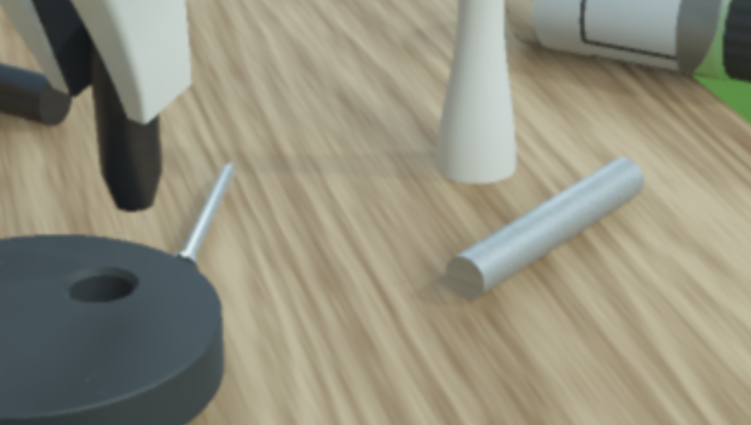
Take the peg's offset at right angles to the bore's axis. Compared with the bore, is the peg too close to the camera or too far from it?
Too far

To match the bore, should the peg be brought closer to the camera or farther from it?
Closer

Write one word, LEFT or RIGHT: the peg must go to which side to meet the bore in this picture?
LEFT
